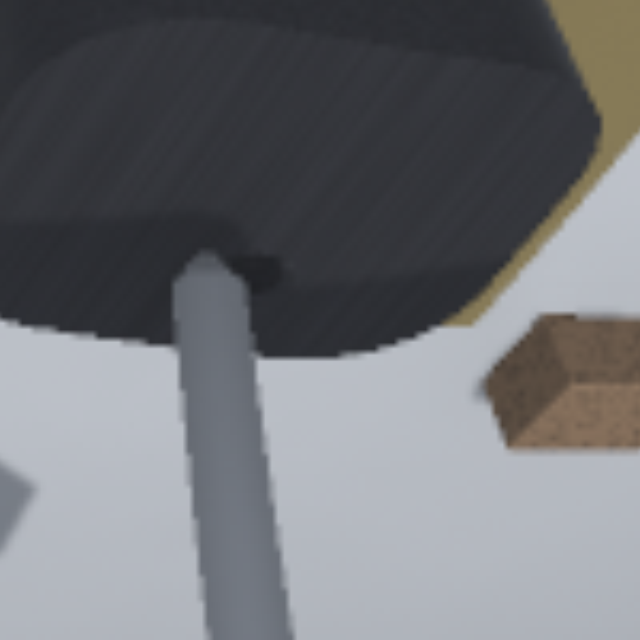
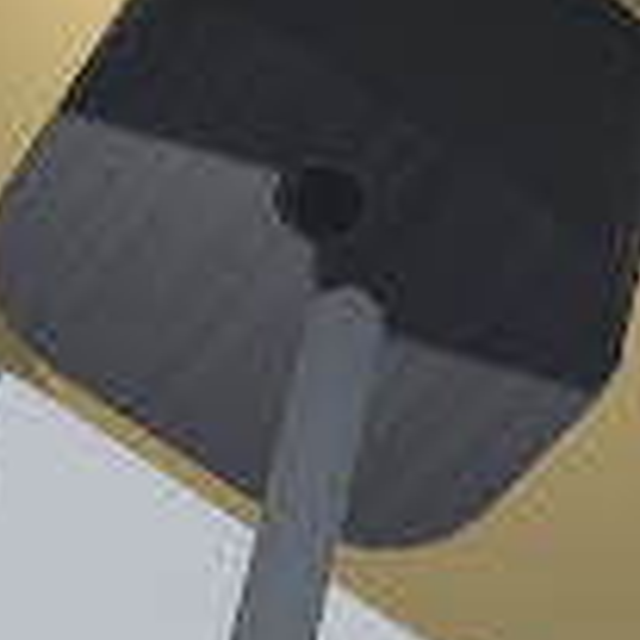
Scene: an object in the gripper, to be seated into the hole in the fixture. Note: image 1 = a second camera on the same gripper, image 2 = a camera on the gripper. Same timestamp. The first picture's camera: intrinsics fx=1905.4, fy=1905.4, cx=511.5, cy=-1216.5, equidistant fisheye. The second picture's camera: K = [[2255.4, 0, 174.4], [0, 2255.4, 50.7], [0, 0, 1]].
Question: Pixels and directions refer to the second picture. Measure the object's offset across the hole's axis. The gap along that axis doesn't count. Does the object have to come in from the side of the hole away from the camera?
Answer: Yes
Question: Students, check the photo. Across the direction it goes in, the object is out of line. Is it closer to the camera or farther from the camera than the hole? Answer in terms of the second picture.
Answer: Farther
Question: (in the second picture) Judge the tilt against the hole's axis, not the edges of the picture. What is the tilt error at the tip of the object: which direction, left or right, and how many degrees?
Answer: Left, 6°
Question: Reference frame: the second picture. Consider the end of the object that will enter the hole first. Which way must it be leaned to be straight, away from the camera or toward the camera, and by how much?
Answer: Toward the camera, 2°
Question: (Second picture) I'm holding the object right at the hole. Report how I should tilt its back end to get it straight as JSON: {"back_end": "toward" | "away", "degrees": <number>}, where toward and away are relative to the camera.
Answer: {"back_end": "away", "degrees": 2}
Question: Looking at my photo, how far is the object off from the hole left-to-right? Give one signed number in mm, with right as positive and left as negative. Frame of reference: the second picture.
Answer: +3.6 mm
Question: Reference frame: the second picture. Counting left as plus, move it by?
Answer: 3.6 mm
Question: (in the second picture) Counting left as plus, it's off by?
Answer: -3.6 mm
